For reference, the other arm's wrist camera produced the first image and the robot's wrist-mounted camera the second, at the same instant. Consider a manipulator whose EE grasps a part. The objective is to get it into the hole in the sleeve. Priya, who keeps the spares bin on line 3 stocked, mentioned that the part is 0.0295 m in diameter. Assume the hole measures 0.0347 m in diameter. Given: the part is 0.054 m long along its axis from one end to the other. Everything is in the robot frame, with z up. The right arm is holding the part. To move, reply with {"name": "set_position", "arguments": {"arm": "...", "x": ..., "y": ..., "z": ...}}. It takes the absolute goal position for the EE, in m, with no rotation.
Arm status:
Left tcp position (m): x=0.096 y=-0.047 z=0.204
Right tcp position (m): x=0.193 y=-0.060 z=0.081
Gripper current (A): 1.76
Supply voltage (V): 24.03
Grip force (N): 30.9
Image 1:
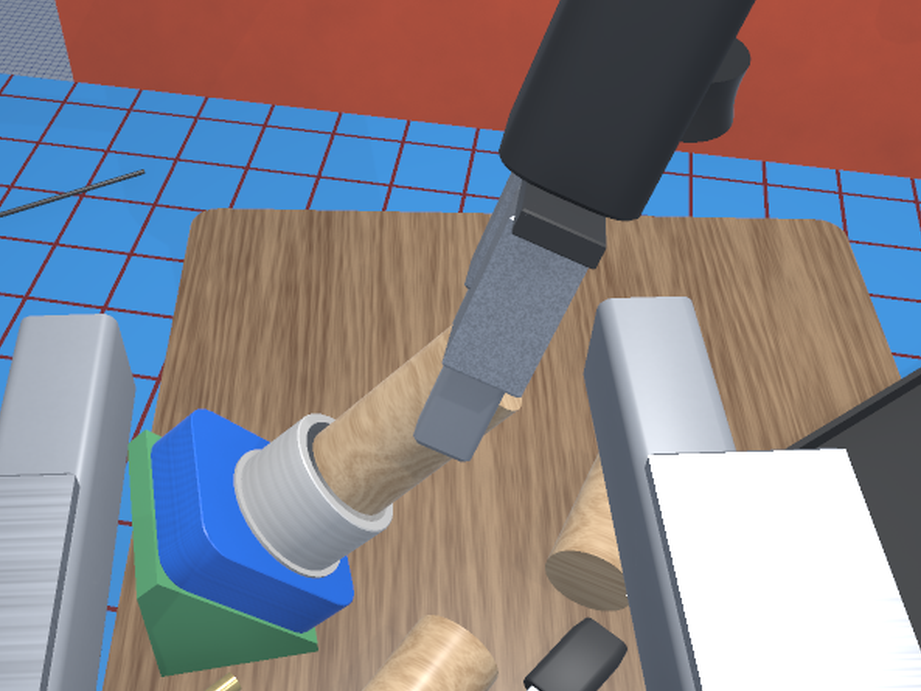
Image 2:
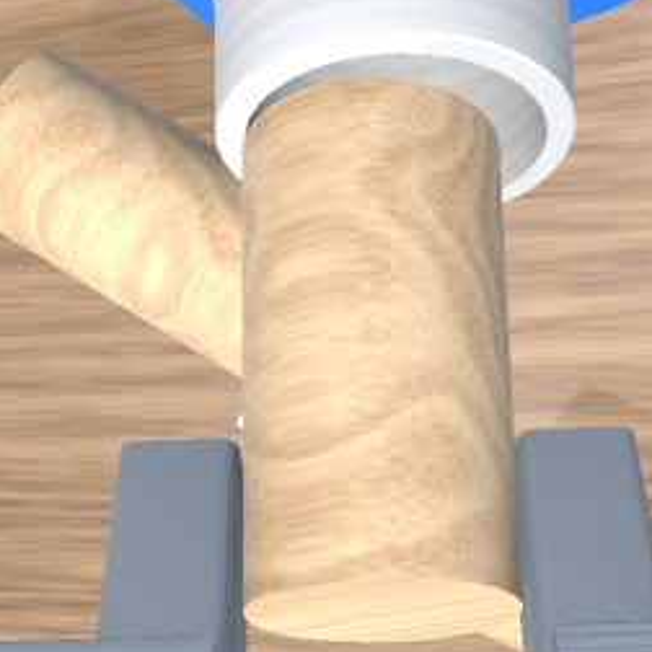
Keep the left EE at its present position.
{"name": "set_position", "arguments": {"arm": "left", "x": 0.096, "y": -0.047, "z": 0.204}}
